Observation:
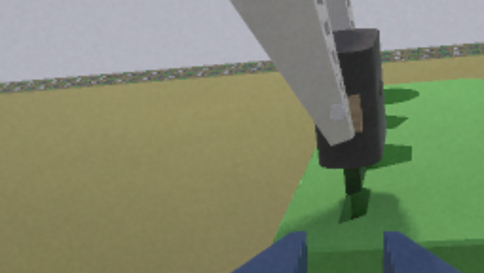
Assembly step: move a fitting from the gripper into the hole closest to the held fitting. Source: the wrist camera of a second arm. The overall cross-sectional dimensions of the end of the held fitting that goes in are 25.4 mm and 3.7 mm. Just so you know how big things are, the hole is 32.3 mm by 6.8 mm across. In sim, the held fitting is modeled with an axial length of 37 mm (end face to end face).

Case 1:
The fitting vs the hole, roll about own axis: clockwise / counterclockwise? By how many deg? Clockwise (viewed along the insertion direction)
0°
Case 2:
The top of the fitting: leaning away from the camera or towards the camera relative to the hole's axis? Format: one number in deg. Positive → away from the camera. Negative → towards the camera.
0
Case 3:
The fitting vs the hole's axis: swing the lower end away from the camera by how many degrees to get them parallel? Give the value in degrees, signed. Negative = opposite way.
0
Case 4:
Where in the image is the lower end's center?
(357, 180)
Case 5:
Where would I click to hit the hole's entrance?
(356, 202)
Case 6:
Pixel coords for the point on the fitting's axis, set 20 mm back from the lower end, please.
(350, 106)
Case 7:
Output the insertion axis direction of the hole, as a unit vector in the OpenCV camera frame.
[0.10, 0.92, 0.37]
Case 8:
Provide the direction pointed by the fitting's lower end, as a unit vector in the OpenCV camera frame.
[0.11, 0.92, 0.38]
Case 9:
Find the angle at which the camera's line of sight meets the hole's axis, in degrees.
71
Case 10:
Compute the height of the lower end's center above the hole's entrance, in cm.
0.6
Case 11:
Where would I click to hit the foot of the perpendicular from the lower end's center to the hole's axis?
(354, 180)
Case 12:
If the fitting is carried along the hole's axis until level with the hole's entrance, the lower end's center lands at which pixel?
(359, 201)
